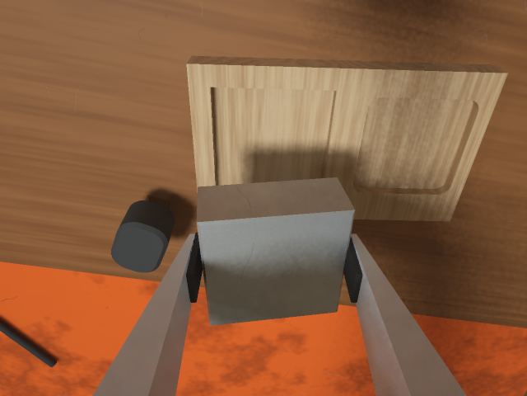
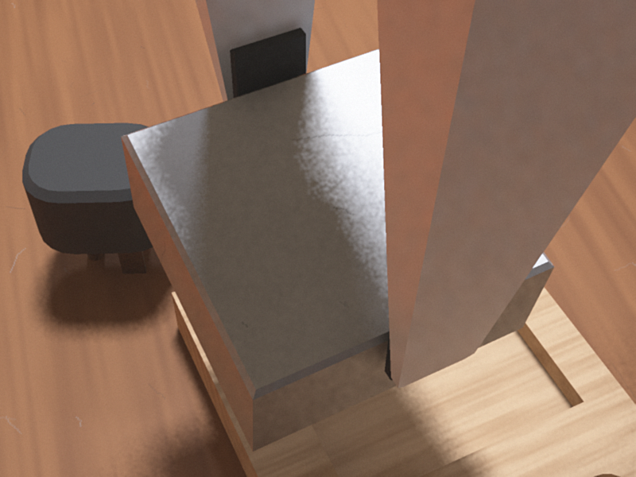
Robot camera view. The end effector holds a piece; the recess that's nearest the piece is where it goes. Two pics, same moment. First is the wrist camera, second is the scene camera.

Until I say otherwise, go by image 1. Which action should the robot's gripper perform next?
Tilt the piece's tail end 7 degrees left, pivoting on its leading end. Shift the piece 3 mm right and 22 mm toward the camera. Then push it straight in.

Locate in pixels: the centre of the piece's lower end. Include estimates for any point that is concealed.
(267, 234)

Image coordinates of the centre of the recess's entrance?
(271, 146)

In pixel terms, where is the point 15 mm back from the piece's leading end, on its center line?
(272, 257)

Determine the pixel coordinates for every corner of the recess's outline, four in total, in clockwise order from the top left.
(210, 87), (336, 90), (321, 195), (215, 193)

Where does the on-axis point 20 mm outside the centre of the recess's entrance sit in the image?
(271, 165)

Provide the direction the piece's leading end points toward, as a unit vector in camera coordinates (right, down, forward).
[-0.13, -0.56, 0.82]

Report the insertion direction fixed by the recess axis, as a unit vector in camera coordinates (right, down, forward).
[0.00, -0.56, 0.83]

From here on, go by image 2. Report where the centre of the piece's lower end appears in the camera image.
(322, 268)

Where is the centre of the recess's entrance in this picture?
(408, 349)

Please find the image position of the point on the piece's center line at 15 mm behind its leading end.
(328, 226)

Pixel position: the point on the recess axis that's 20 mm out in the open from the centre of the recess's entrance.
(416, 299)

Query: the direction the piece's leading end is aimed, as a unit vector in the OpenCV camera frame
[-0.06, 0.54, 0.84]

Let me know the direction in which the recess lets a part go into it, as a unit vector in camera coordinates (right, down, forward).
[-0.01, 0.64, 0.77]

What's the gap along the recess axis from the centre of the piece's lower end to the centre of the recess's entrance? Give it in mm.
42 mm

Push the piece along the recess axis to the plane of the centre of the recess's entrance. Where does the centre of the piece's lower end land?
(320, 380)

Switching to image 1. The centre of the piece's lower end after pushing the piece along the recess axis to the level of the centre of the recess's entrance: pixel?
(267, 184)

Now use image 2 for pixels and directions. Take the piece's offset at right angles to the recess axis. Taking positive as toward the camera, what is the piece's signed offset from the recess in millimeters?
+11 mm
